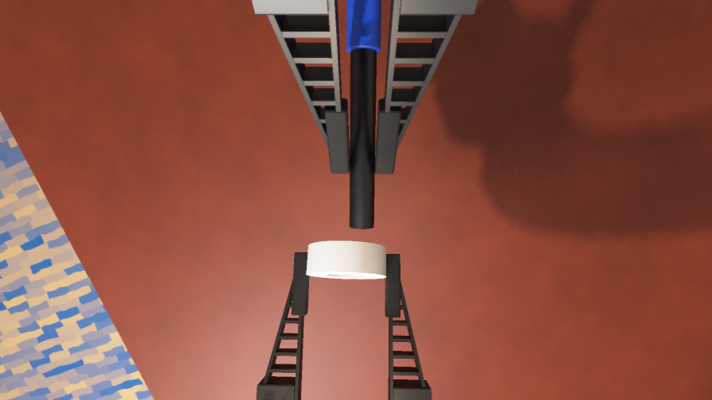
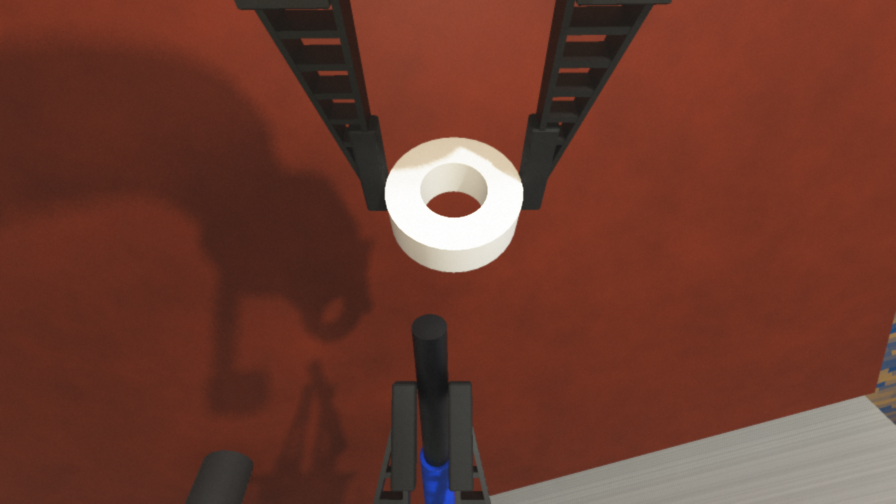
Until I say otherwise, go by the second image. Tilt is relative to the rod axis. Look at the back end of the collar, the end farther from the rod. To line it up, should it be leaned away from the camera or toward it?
Away
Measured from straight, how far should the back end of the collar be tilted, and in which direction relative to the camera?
26.1°, away from the camera
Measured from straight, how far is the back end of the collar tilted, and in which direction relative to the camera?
26.1°, toward the camera
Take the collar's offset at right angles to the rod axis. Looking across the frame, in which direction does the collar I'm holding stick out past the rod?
To the right.
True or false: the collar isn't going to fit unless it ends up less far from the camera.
True
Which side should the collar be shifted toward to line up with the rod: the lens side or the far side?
the lens side
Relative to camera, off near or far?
Far
